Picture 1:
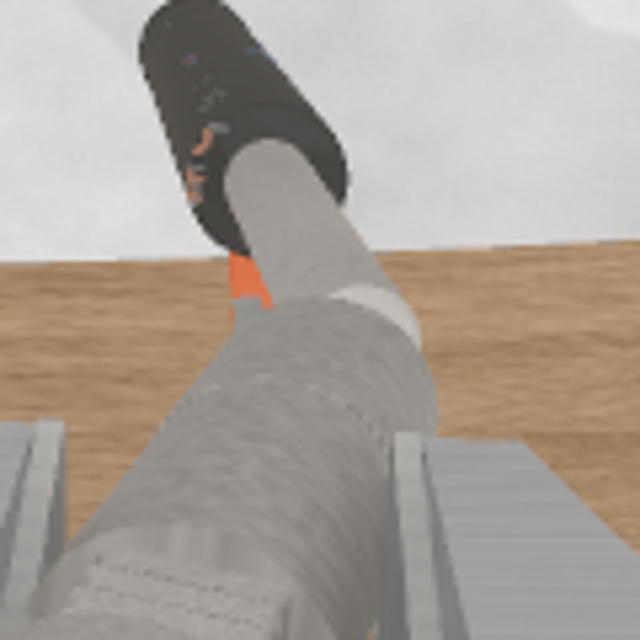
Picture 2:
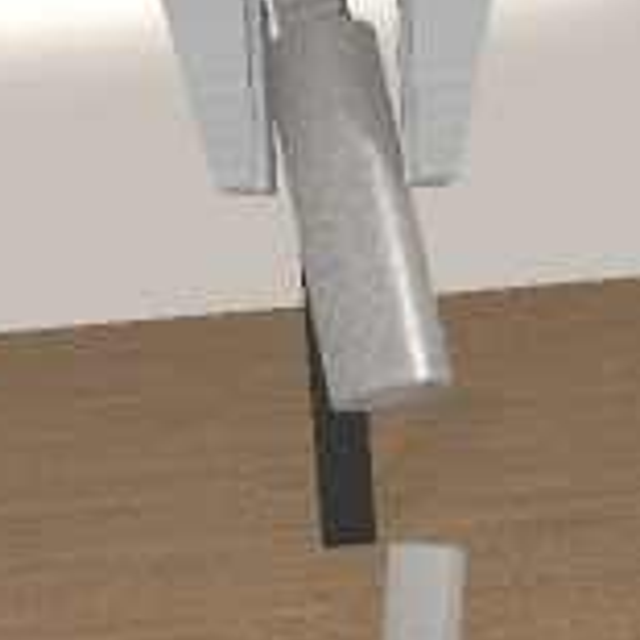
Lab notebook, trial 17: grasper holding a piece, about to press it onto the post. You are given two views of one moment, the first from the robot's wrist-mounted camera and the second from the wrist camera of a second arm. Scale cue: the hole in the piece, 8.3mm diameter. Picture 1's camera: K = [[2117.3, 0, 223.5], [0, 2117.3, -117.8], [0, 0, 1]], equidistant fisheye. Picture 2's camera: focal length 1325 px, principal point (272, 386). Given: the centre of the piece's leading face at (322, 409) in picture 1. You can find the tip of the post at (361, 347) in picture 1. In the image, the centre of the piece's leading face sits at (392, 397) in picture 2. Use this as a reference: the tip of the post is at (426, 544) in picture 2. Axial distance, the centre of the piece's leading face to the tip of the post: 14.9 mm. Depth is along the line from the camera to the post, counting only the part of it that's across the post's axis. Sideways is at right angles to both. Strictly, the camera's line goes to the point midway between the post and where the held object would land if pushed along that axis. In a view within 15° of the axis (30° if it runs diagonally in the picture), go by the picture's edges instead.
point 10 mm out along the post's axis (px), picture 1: (386, 392)
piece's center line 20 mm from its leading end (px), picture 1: (262, 521)
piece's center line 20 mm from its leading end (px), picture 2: (354, 215)
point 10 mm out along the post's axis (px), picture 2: (432, 446)
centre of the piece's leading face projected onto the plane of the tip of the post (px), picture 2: (383, 541)
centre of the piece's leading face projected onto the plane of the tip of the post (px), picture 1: (291, 340)
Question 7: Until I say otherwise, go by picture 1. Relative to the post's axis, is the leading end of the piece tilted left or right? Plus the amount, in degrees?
13° right
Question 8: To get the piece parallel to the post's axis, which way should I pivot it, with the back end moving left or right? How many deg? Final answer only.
13° right
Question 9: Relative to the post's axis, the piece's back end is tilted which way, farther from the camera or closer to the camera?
closer
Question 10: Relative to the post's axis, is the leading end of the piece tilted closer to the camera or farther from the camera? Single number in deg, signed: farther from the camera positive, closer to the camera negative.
8
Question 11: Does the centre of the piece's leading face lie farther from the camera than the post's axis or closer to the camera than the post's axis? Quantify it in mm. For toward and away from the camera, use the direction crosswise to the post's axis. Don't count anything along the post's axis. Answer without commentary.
2.5 mm closer
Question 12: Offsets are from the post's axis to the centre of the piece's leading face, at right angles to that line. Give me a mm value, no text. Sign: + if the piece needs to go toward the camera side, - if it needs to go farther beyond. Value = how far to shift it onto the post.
-2.5
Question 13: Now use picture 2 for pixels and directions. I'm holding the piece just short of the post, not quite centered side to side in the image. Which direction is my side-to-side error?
Leftward.
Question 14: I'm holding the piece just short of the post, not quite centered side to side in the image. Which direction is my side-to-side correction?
Rightward.
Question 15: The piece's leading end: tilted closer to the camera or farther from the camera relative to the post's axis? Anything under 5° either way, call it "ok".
ok
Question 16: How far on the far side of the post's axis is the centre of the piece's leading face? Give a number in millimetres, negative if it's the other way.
0.4
